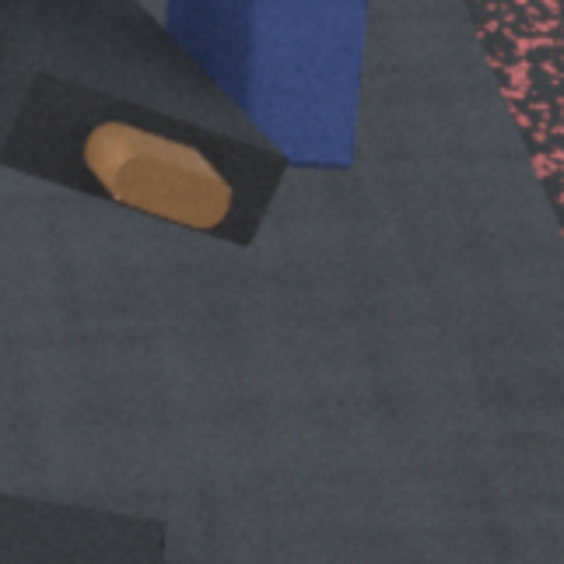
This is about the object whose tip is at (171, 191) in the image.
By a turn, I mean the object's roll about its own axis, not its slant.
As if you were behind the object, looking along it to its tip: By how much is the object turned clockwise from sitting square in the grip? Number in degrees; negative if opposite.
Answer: -14.1

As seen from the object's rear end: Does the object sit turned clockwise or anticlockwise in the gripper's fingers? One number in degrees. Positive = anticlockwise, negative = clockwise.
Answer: 14.1

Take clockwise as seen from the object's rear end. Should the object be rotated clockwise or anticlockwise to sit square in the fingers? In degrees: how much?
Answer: 14.1° clockwise
